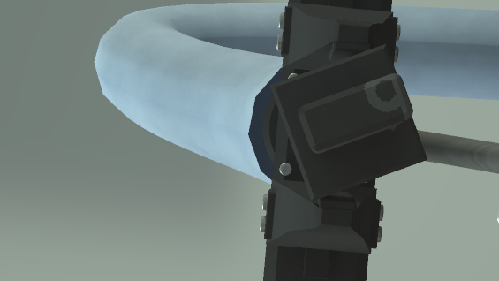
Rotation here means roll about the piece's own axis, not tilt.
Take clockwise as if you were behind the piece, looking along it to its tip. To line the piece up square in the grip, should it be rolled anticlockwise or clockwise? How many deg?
Anticlockwise, 25°
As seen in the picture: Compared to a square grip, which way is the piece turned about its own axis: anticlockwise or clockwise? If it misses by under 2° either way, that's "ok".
Anticlockwise
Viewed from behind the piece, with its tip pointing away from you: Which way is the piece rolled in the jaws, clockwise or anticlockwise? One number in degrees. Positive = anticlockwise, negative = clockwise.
-25
